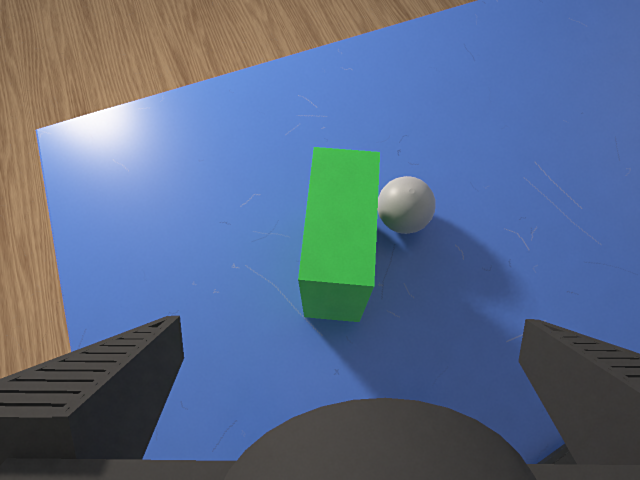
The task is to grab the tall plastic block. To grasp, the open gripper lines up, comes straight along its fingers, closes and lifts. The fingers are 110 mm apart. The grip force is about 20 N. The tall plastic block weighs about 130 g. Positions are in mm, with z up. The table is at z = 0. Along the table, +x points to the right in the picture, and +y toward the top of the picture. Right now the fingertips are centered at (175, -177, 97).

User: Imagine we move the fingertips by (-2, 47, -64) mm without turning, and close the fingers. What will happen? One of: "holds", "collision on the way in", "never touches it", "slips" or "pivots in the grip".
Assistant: holds

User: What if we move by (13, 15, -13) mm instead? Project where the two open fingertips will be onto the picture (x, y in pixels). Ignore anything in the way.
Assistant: (234, 303) and (535, 306)

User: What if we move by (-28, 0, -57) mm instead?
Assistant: (158, 359) and (403, 361)

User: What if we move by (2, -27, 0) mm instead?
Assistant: (177, 426) and (544, 430)

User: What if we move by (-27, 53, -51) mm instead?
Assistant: (171, 245) and (398, 247)
